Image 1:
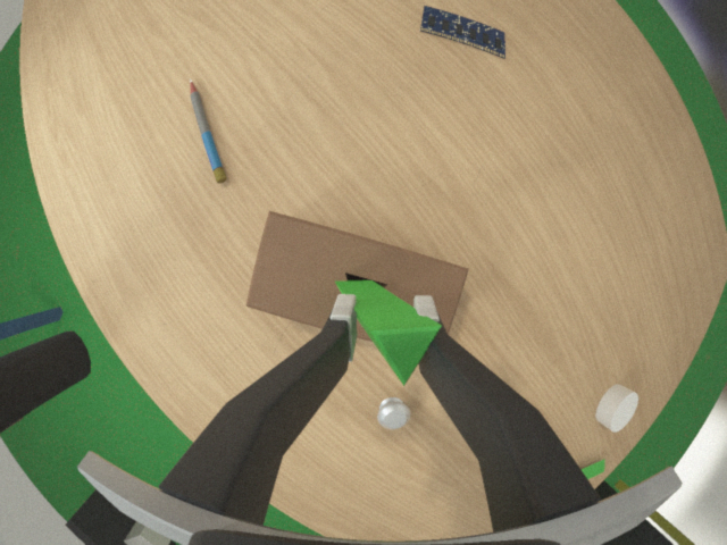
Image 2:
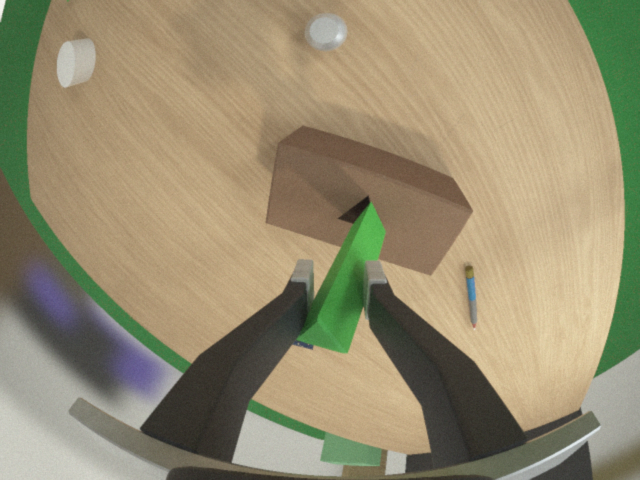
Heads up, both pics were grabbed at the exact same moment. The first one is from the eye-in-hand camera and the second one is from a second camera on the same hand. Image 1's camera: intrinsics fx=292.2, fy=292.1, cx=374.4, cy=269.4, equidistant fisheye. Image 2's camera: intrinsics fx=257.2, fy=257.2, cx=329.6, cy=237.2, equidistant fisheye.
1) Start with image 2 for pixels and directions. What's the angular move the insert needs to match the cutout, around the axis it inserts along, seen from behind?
15.2 degrees clockwise
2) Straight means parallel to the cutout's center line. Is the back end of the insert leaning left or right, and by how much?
Left, 8.8°
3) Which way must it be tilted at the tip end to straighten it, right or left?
left
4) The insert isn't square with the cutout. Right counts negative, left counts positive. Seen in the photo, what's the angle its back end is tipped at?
8.8°
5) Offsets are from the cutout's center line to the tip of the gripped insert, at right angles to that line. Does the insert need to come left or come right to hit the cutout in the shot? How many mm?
Left, 6 mm
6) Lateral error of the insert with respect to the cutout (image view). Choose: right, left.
Right
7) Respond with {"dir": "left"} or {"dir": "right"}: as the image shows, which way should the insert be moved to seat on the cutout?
{"dir": "left"}
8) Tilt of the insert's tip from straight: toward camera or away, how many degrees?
Away, 1.5°
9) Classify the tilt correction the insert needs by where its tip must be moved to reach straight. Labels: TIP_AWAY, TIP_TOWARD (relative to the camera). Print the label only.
TIP_TOWARD
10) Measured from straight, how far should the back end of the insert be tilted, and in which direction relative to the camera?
1.5°, away from the camera
